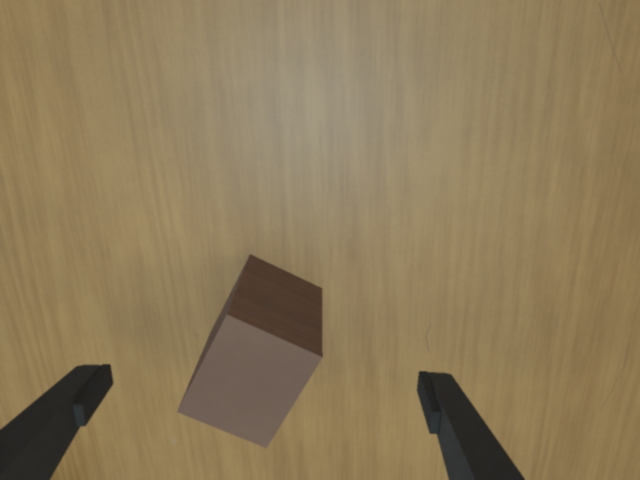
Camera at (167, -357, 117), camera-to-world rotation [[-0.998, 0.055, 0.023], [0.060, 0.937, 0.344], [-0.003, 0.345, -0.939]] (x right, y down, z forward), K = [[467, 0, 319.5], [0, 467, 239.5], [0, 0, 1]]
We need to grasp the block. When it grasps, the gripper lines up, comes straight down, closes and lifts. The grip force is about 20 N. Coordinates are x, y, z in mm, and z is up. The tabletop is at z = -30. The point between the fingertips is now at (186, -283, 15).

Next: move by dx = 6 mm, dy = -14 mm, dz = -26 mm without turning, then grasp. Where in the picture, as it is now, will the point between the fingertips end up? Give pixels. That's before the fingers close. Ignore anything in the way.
(250, 284)

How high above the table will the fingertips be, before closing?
19 mm

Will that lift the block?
No
